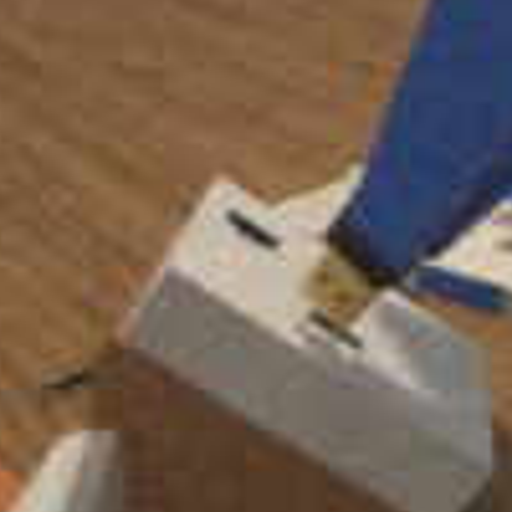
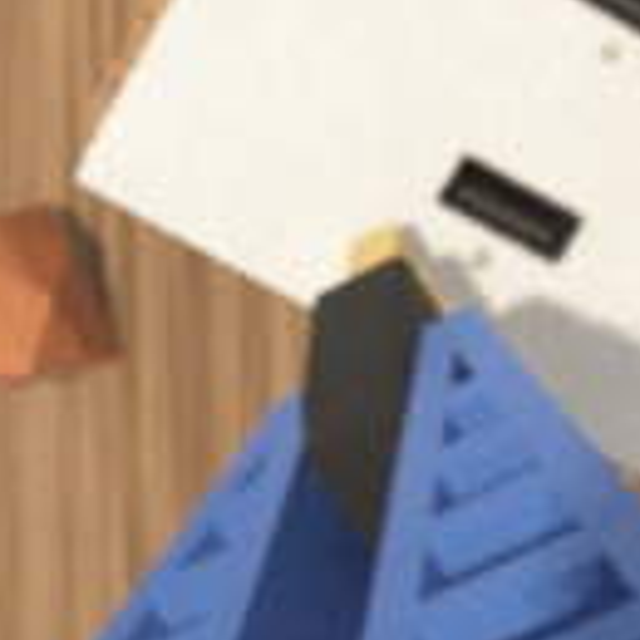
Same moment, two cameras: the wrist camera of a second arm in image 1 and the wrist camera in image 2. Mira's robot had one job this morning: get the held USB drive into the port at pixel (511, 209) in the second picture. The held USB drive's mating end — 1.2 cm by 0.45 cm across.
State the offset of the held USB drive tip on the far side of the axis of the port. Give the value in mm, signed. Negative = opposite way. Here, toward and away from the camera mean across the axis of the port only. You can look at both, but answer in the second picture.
3.0

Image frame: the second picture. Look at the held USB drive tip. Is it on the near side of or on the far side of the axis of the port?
Far side

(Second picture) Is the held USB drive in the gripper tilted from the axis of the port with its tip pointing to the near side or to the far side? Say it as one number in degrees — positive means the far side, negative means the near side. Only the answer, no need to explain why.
-4

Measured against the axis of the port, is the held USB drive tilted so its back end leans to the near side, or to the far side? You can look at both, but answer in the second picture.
Far side

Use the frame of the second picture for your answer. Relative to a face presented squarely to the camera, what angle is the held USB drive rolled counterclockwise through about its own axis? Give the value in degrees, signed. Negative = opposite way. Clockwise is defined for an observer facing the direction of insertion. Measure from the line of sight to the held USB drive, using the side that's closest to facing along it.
31

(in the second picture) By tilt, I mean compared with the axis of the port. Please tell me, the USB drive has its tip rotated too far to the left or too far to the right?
Too far to the right.

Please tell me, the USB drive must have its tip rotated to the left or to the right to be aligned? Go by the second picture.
To the left.

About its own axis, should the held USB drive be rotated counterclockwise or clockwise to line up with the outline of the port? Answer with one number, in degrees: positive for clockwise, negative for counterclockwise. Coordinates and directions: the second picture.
-30

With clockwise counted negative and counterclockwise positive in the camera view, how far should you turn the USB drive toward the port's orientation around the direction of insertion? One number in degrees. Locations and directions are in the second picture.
+30°

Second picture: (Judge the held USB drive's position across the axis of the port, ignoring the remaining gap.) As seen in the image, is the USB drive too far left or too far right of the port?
Too far left
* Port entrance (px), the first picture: [335, 330]
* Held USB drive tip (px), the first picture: [323, 308]
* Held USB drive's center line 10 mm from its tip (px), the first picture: [352, 270]
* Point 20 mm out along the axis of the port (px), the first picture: [391, 253]
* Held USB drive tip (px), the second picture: [405, 284]
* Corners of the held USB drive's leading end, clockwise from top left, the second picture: [347, 241], [393, 217], [462, 326], [417, 349]
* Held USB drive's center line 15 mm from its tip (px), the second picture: [404, 367]
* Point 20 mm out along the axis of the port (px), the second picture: [533, 293]
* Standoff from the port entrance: 6.1 mm
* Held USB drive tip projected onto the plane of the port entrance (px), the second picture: [403, 259]
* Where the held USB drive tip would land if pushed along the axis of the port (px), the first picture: [306, 332]

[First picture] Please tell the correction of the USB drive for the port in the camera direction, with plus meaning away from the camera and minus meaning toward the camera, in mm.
+9.7 mm
